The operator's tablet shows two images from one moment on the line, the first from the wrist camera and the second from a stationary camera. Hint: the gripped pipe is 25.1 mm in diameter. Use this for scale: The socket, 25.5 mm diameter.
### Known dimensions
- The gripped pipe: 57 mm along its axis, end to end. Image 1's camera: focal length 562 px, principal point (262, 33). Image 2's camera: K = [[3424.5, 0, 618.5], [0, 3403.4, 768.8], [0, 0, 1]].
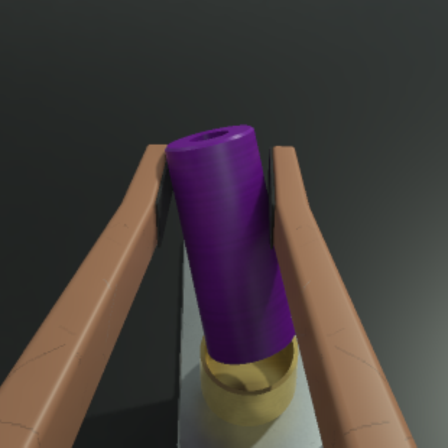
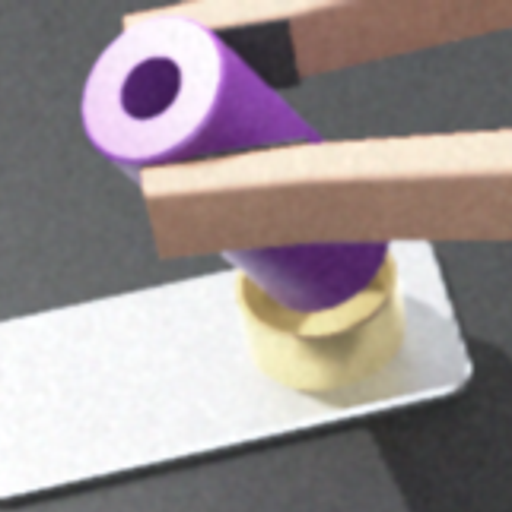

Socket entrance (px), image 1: (249, 347)
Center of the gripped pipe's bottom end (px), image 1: (252, 336)
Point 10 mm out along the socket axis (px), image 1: (249, 322)
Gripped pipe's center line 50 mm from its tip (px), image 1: (214, 159)
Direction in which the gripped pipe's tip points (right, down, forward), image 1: [0.21, 0.98, -0.02]
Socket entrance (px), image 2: (316, 280)
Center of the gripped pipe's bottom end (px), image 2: (324, 244)
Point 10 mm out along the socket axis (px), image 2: (307, 238)
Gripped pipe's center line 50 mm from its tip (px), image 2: (172, 107)
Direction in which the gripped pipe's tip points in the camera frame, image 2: [0.40, 0.29, 0.87]
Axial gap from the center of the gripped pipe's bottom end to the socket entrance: 7 mm
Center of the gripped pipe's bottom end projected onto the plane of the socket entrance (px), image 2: (330, 275)
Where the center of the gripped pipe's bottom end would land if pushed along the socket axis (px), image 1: (251, 356)
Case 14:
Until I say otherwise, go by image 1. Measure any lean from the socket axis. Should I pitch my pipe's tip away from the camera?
Yes.
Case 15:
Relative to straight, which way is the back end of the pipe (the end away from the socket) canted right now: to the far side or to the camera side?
Far side
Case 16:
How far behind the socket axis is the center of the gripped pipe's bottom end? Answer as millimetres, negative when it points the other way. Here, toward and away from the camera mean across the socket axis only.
-3
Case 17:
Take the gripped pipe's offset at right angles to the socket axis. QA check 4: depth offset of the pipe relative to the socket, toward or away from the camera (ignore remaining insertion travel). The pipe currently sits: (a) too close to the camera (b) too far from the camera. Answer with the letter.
a
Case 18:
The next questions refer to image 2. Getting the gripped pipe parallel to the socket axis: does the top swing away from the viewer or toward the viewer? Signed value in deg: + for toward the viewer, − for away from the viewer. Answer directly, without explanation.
-14
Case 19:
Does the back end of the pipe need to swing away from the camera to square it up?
Yes
